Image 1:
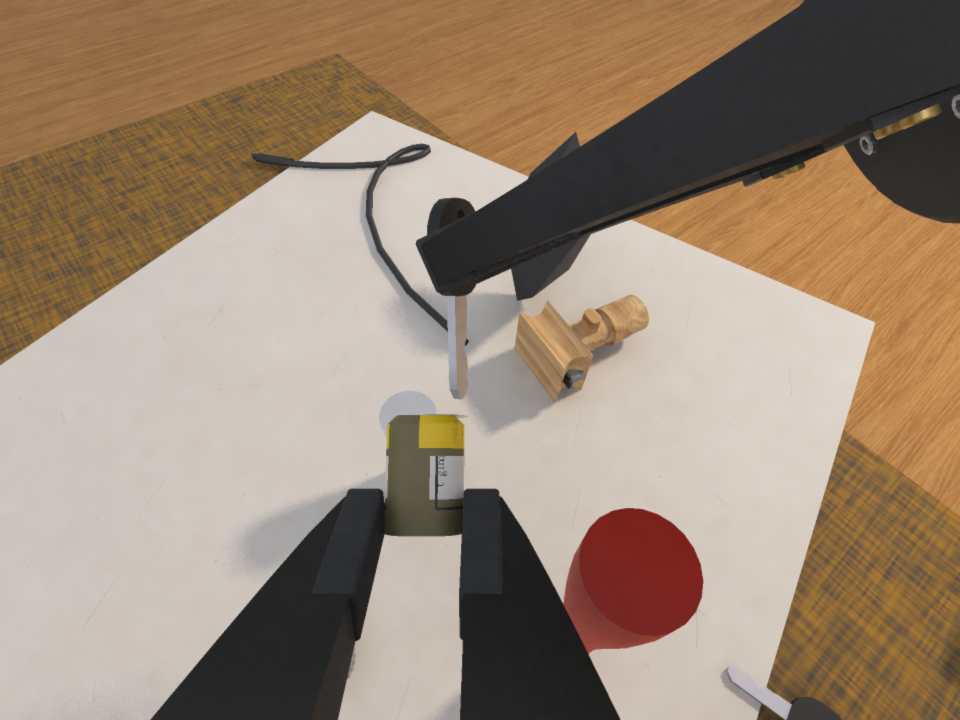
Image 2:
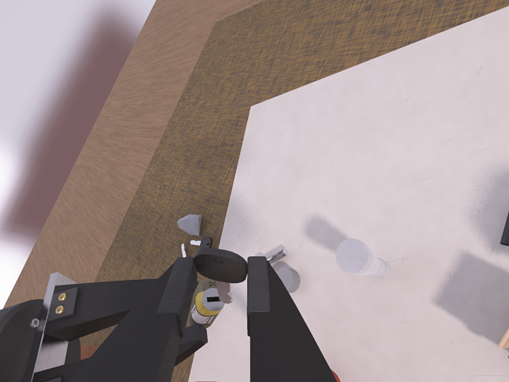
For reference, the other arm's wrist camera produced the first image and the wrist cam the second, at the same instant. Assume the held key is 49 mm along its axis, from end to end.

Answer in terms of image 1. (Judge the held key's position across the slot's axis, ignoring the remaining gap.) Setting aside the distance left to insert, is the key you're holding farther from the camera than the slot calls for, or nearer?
Farther

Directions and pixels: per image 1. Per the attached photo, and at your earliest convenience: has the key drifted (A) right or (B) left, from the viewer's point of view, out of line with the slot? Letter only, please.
A

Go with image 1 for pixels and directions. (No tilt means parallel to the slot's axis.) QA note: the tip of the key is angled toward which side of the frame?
Right

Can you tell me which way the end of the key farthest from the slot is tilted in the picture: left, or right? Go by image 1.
Left

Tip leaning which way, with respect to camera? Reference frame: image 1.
Away from the camera.
